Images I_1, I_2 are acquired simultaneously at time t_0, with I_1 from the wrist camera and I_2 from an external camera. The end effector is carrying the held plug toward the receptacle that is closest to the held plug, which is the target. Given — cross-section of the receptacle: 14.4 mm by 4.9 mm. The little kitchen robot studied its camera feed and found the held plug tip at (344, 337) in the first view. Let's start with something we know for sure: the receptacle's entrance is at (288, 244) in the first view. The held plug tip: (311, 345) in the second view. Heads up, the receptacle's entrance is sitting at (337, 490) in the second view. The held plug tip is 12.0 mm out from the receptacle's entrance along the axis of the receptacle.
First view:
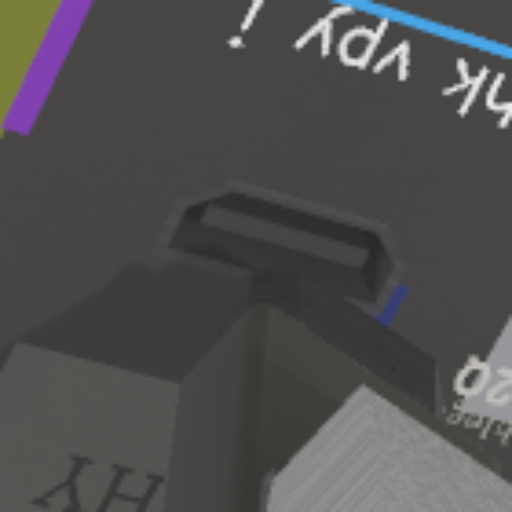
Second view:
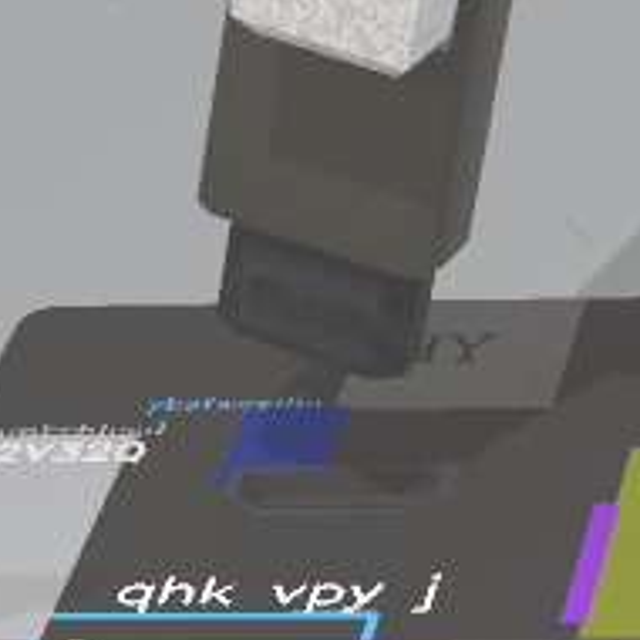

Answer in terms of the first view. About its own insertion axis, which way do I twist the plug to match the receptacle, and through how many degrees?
Counterclockwise, through 12.2 degrees.
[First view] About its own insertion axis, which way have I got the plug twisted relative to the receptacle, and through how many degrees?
Clockwise, through 12.2 degrees.
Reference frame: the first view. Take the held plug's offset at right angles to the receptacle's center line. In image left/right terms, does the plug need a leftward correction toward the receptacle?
Yes
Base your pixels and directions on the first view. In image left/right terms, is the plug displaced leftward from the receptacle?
No
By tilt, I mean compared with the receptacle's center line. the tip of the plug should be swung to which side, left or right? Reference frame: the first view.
left
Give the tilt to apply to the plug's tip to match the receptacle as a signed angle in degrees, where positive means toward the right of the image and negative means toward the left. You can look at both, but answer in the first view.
-12.9°
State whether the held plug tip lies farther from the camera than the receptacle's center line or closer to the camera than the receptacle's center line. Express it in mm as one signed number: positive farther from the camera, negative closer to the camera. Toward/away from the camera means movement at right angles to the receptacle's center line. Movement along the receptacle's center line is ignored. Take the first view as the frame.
-1.0
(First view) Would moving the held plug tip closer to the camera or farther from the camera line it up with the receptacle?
Farther
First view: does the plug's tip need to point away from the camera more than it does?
no
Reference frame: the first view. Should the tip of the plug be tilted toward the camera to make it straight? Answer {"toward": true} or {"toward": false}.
{"toward": true}
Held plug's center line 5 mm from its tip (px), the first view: (341, 384)
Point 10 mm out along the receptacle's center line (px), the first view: (325, 337)
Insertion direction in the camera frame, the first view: [-0.25, -0.51, 0.82]
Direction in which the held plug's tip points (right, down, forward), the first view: [0.00, -0.46, 0.89]
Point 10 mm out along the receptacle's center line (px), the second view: (319, 361)
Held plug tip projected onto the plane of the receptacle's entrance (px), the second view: (332, 500)
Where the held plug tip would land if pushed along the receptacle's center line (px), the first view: (299, 225)
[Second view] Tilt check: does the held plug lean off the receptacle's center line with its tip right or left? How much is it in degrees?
15.3° left
